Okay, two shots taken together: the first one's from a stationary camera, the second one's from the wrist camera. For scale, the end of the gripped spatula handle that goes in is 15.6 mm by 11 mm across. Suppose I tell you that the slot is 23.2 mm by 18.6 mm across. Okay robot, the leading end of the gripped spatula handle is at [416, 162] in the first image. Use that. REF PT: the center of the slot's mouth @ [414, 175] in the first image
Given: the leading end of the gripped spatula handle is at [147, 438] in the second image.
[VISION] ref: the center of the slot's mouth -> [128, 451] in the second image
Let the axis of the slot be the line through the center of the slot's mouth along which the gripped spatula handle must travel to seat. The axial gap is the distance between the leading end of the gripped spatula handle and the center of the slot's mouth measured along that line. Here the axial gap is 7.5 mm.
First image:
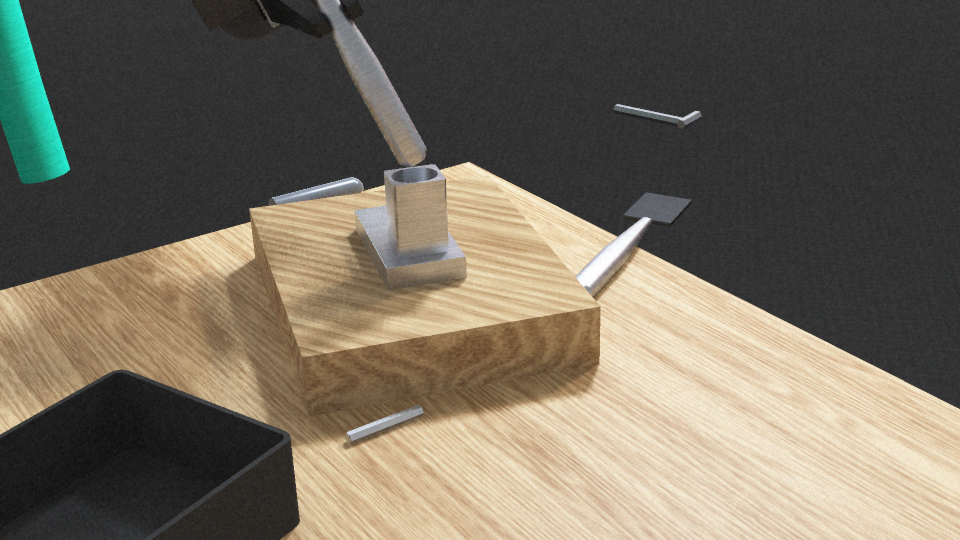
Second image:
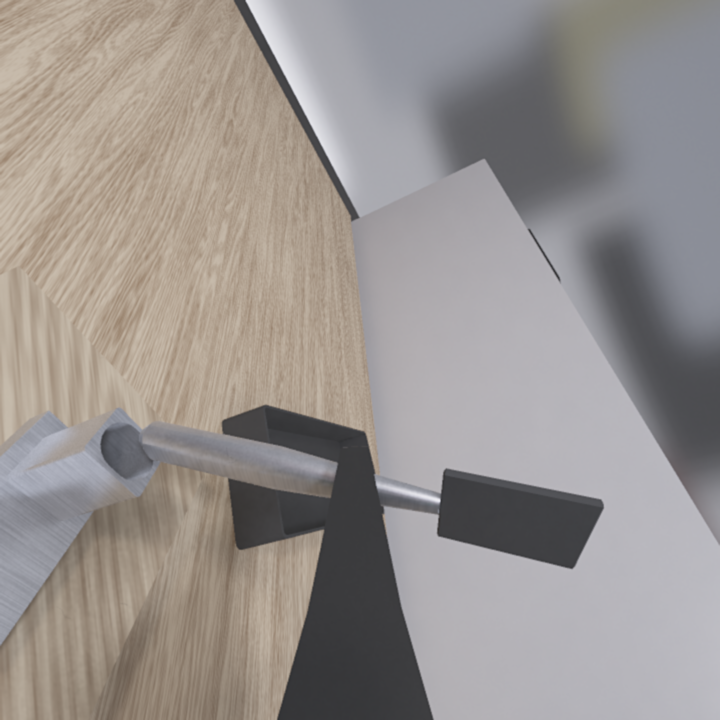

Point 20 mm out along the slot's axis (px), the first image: [412, 136]
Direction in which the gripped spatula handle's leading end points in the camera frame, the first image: [0.46, 0.84, 0.28]
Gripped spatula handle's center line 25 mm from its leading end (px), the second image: [205, 451]
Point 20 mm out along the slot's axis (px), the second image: [170, 436]
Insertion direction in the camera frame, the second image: [-0.90, 0.33, 0.28]
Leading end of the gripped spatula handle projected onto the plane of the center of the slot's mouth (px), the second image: [131, 444]
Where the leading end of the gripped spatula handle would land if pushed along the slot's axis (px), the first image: [417, 177]
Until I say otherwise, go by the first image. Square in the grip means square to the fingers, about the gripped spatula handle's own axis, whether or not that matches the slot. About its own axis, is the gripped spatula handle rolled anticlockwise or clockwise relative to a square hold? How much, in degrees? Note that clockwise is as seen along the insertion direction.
0°
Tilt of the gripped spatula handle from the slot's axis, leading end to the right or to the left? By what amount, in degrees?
25° right
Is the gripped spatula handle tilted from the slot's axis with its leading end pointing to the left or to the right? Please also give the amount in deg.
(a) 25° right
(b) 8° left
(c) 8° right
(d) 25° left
a
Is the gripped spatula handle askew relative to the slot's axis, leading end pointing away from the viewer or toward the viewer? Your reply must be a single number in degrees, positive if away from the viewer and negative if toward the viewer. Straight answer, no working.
-9
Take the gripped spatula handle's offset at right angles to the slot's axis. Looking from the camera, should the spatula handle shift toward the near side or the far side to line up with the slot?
Far side
